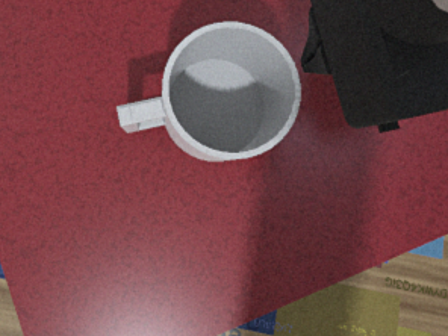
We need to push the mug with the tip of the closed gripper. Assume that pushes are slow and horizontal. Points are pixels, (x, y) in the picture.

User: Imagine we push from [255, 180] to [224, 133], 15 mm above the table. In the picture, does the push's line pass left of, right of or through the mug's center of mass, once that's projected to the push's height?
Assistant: Through it

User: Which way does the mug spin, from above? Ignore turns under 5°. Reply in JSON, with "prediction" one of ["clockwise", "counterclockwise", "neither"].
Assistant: {"prediction": "neither"}
